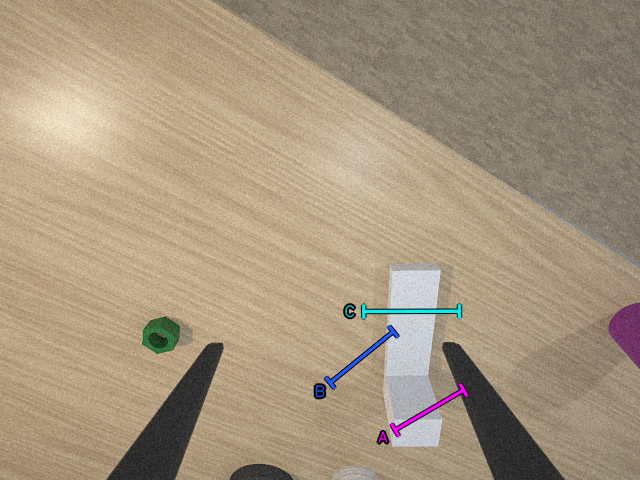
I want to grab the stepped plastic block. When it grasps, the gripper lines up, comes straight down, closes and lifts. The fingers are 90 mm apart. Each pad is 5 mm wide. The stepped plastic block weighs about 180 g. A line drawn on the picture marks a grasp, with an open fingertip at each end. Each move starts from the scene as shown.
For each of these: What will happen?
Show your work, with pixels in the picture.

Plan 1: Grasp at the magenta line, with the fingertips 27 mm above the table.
Open fingertips: (395, 429) and (463, 390)
Way in: clear.
The fingers overlap it by 41 mm from their tips.
They meet a corner or a slope.
That's too steep for friction to hold.
Answer: It slips out as the fingers close.

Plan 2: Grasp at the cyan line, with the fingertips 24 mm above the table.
Open fingertips: (363, 311) and (459, 311)
Way in: clear.
Between the pads: nothing. They close 10 mm short of it.
Answer: The fingers miss it, and close on air.
